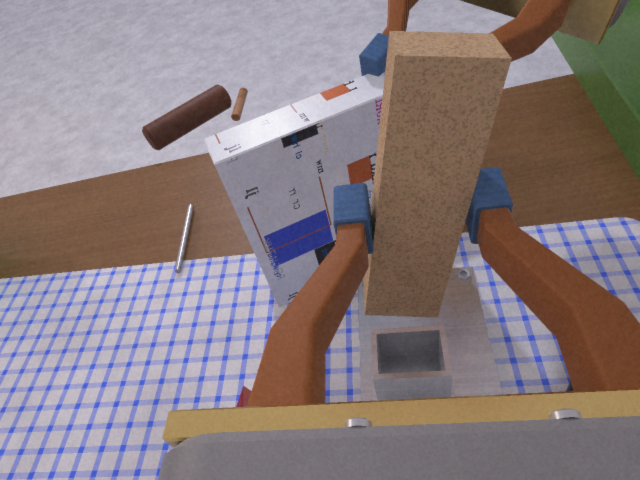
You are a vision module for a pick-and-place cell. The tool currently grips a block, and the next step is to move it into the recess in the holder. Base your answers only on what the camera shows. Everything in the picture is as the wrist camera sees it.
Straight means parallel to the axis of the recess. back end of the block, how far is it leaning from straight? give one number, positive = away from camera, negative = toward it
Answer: +8°
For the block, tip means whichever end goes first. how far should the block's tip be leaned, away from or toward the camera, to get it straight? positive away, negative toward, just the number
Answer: +8°
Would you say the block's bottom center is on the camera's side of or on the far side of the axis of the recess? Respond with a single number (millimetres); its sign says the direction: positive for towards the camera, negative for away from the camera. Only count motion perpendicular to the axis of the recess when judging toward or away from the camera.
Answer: -0.4
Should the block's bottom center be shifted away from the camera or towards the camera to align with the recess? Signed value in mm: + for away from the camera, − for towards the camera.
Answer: -0.4
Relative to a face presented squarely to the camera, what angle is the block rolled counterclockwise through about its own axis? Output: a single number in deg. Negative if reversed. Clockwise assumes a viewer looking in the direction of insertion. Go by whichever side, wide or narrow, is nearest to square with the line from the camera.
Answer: 13
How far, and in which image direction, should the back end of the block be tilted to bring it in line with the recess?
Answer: 11° to the left
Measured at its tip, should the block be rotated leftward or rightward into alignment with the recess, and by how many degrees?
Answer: Rightward, 11°
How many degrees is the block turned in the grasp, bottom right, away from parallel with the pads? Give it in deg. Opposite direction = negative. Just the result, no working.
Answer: -11
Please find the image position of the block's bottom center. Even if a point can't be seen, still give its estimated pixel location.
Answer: x=399, y=298
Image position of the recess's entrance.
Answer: x=409, y=351
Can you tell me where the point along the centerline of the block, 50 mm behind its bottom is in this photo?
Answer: x=422, y=174
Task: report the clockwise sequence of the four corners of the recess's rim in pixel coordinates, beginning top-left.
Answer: x=376, y=334, x=439, y=329, x=445, y=370, x=378, y=373
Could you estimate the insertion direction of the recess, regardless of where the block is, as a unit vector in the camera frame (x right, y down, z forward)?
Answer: [0.18, 0.65, 0.74]
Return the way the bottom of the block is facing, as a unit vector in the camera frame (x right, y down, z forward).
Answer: [-0.01, 0.75, 0.66]
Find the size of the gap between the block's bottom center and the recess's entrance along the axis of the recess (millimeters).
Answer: 38.0 mm
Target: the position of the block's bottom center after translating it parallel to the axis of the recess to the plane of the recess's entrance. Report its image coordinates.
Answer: x=404, y=350
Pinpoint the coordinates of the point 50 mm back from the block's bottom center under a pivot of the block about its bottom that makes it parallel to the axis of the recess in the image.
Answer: x=389, y=191
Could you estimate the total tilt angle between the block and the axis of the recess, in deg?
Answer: 13°
